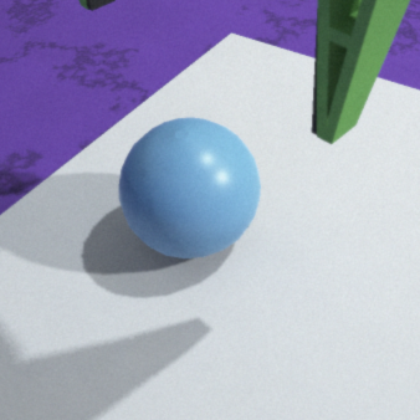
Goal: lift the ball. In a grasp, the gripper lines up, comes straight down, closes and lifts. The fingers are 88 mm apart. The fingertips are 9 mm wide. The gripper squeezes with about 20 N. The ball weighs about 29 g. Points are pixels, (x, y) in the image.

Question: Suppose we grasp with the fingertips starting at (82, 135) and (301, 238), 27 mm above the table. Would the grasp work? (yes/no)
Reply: yes
